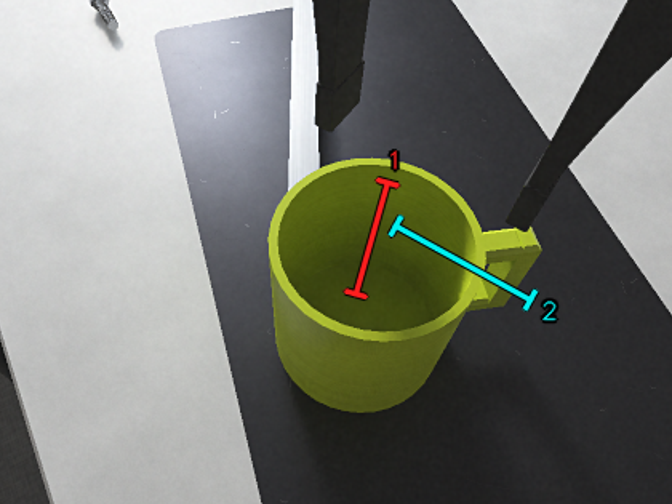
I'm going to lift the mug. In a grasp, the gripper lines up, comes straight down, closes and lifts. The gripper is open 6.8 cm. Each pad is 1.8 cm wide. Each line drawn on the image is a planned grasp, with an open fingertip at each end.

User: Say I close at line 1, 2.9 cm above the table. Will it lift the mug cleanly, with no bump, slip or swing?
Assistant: Yes.
